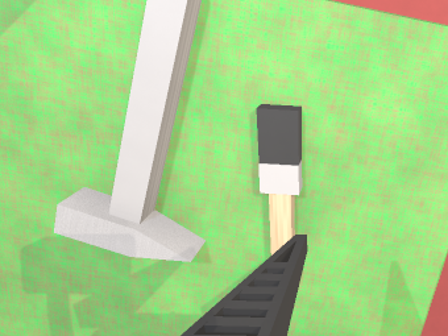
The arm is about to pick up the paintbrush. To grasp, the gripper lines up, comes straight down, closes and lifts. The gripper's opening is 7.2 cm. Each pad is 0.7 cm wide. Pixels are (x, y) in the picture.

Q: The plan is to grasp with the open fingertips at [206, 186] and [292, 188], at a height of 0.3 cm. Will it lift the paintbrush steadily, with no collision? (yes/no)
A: no
